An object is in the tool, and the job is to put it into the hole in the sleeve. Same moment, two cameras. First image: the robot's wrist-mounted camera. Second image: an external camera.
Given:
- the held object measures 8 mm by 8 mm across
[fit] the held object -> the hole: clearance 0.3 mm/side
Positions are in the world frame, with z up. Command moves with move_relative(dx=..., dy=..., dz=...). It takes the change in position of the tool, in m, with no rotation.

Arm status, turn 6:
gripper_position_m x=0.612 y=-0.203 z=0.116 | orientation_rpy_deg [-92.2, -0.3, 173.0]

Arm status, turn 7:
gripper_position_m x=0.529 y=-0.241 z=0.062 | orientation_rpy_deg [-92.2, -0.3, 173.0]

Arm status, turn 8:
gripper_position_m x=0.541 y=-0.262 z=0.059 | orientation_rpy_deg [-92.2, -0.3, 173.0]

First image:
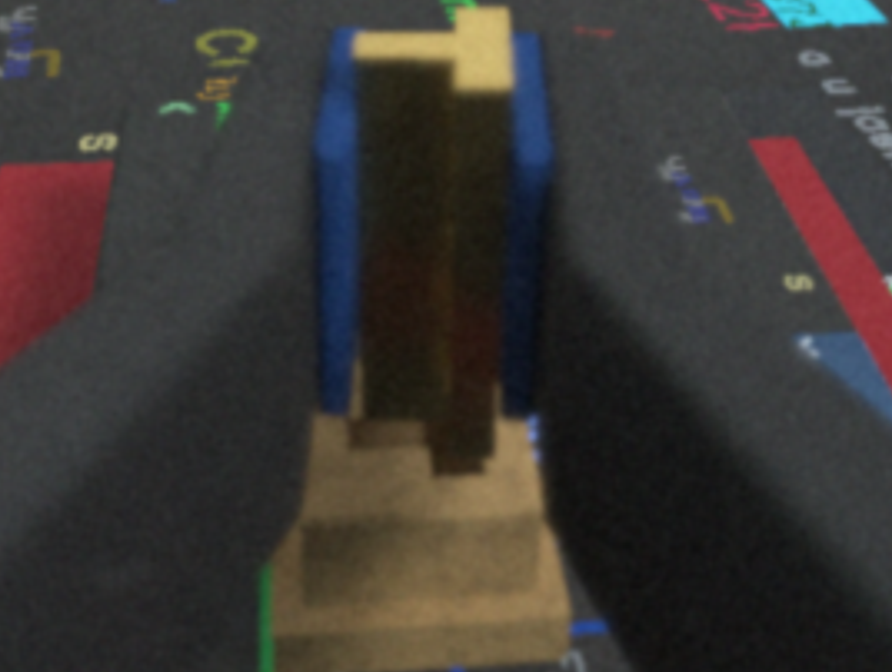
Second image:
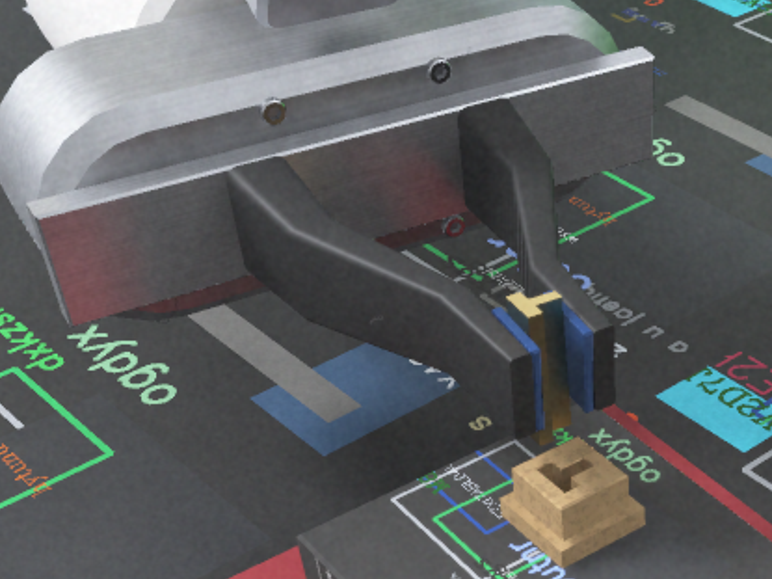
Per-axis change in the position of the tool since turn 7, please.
x=0.012 y=-0.021 z=-0.003

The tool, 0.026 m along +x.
move_relative(dx=0.026, dy=0.000, dz=0.000)
